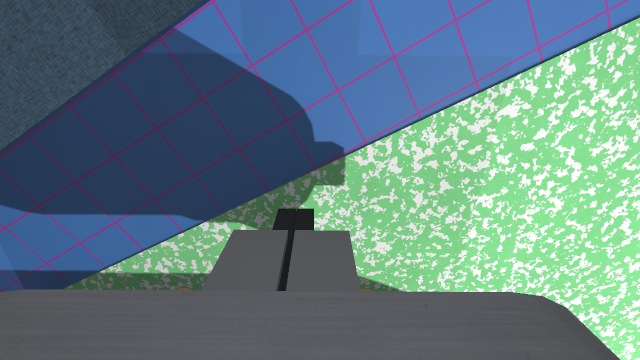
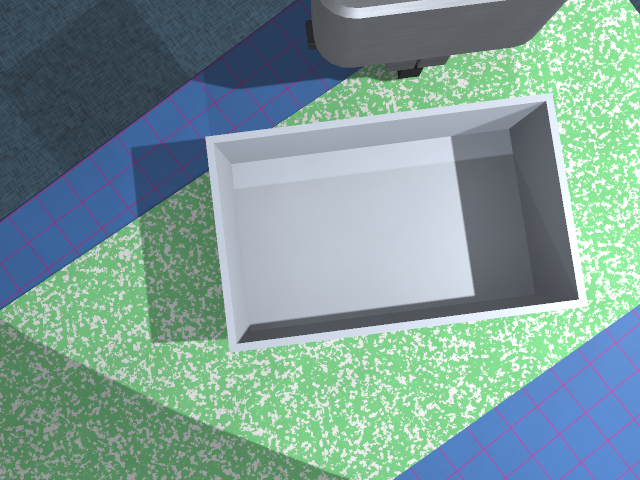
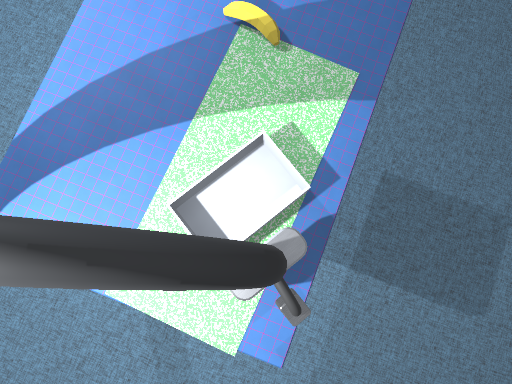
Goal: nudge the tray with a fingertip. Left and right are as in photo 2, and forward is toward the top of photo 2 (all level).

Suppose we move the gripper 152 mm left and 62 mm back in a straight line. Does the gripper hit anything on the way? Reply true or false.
true
